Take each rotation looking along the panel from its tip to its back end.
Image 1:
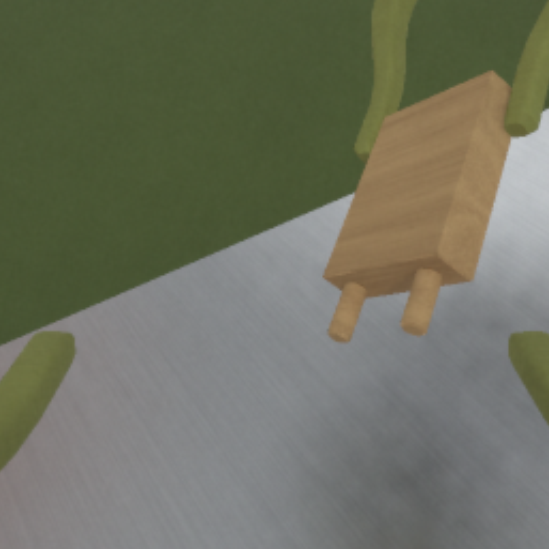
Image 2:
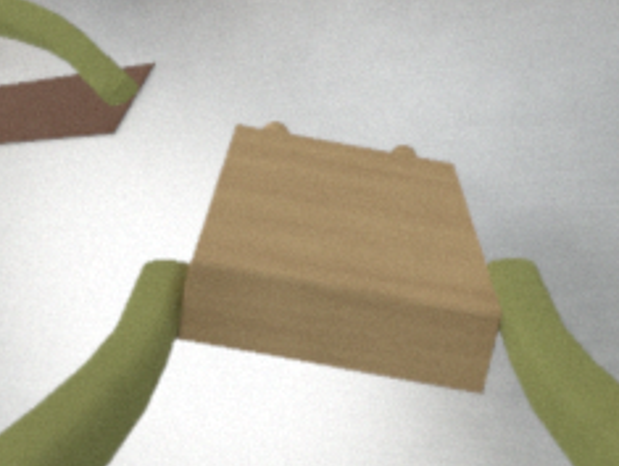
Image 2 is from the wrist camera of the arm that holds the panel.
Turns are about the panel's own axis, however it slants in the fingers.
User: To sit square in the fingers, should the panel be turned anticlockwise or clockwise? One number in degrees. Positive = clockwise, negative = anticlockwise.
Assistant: 11
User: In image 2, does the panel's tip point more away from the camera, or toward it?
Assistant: Away
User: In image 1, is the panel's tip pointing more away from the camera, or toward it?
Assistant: Toward
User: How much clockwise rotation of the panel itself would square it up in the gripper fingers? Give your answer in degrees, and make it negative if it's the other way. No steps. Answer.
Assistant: 11
